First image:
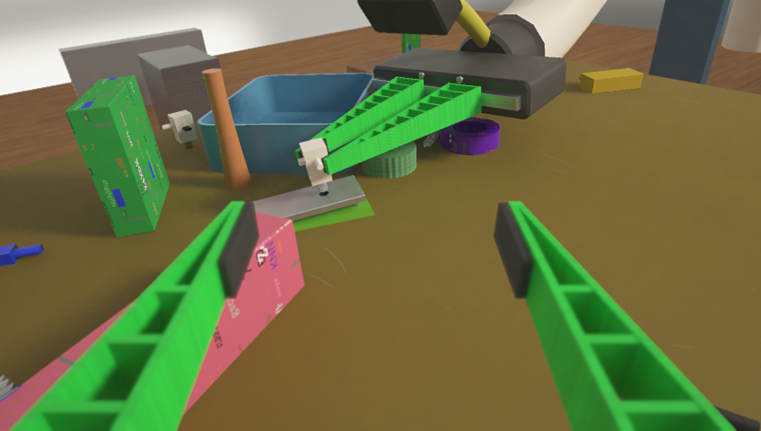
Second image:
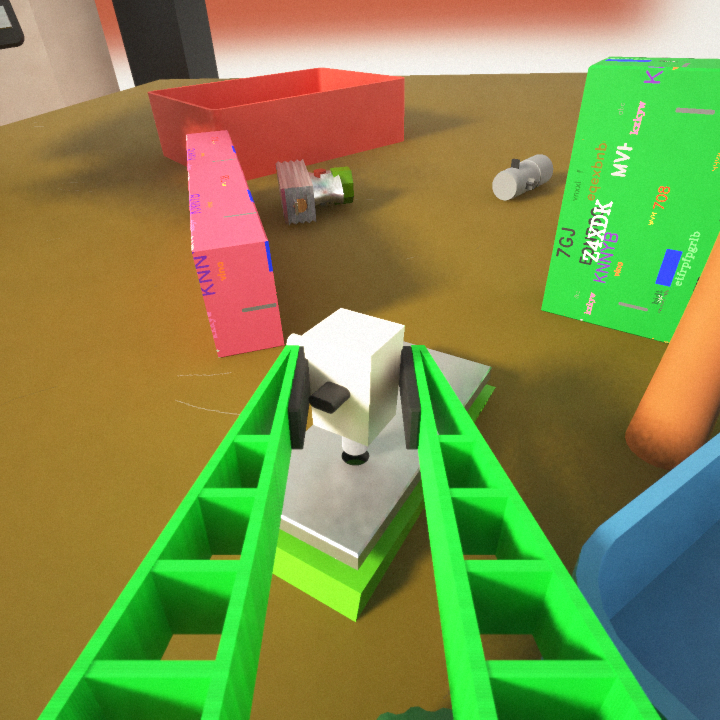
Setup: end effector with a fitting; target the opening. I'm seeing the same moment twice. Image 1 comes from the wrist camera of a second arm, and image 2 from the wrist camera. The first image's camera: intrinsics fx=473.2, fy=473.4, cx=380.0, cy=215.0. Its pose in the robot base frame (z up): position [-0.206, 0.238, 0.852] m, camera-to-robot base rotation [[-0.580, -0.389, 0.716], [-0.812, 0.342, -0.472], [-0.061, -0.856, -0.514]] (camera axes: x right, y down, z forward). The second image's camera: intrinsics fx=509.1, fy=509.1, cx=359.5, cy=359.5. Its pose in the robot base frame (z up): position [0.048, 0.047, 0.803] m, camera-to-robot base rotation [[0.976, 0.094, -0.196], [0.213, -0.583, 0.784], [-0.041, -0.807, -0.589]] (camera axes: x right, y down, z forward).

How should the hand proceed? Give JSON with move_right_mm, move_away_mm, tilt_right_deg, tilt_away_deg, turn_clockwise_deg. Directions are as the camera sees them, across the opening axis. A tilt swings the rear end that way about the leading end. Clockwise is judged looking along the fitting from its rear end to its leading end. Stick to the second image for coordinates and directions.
{"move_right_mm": 0.0, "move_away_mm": 0.0, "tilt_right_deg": 0, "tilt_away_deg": 0, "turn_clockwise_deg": 0}
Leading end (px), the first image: [323, 189]
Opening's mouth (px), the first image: [323, 193]
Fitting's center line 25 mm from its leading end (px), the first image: [314, 152]
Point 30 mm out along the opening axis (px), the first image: [313, 148]
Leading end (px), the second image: [355, 446]
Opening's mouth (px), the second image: [355, 455]
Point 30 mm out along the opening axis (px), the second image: [354, 341]
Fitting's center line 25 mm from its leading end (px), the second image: [354, 351]
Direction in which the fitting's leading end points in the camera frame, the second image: [0.00, 0.85, 0.53]
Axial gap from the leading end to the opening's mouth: 2.7 mm
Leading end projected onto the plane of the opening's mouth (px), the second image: [355, 455]
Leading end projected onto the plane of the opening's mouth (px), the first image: [323, 193]
